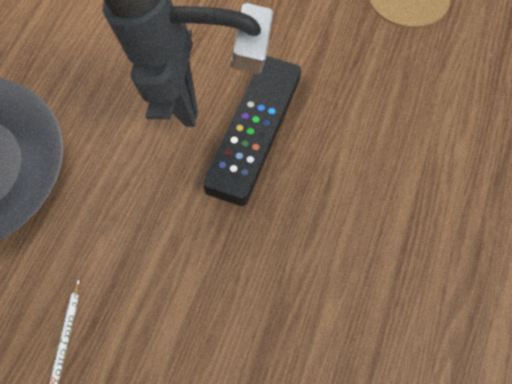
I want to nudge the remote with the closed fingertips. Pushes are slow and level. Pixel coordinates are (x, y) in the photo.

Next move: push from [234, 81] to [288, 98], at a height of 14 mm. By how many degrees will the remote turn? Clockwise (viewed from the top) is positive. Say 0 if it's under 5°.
29
